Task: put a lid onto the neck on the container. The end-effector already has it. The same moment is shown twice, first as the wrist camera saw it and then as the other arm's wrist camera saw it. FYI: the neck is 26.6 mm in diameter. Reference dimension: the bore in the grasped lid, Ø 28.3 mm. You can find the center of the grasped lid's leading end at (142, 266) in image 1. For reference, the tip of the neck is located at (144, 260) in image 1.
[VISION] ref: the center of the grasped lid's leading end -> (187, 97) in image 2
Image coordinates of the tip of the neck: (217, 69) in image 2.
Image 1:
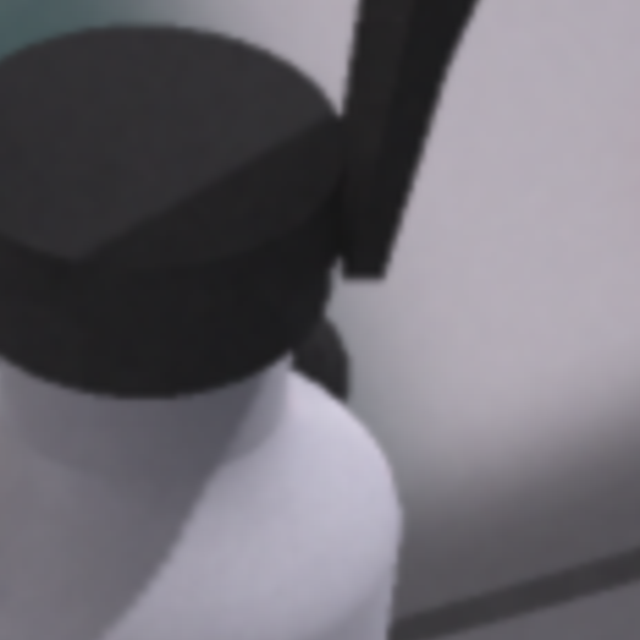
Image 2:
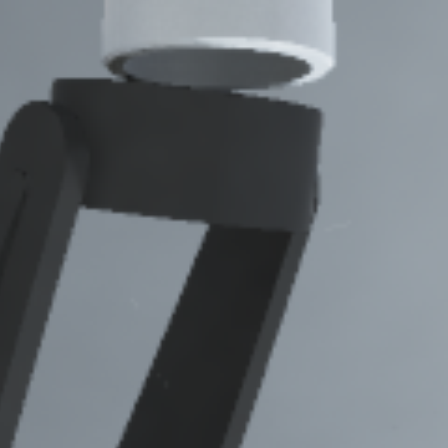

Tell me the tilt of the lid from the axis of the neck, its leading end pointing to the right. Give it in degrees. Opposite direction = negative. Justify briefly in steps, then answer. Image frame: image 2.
Leading end at (187, 97)
10 mm back along its center line: (177, 181)
If it were straight, that would be at (186, 181)
The difference has a component of 8.9 px to the left
At about 8.61 px/mm, that's 8.9 / 8.61 = 1.0 mm
Its back end leans asin(1.0 / 10) = 6° that way, so its leading end points to the right
Answer: +6

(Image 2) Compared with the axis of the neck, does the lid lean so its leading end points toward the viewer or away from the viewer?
Toward

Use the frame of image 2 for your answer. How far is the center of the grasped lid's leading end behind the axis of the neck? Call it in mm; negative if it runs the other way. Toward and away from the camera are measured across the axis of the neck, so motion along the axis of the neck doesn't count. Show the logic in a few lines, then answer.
Image 2: leading end at (187, 97), neck at (217, 69)
Image 1: leading end at (142, 266), neck at (144, 260)
Let g be the gap along the axis, d the offset away from image 2's camera, and s the offset to the right in image 2
s ≈ -3.4 mm
In image 2 it looks 3.3 mm out along the axis: 0.98 g + 0.21 d = 3.3
In image 1 it looks -0.1 mm across the axis (right is positive): 0.65 d + 0.76 s = -0.1
Solving: g = 2.5 mm, d = 3.8 mm
Answer: +3.8
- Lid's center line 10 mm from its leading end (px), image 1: (142, 173)
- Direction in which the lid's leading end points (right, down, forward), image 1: [0.00, 0.71, 0.70]
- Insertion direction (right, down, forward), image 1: [0.00, 0.81, 0.58]
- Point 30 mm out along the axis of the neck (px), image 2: (215, 332)
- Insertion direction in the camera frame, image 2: [0.01, -0.96, 0.28]
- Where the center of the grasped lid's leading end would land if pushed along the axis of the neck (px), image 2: (188, 75)
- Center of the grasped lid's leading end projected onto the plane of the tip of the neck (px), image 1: (142, 292)

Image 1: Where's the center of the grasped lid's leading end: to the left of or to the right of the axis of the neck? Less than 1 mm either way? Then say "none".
none

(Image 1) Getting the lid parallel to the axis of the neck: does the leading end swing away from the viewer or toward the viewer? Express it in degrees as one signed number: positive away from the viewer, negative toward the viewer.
-9
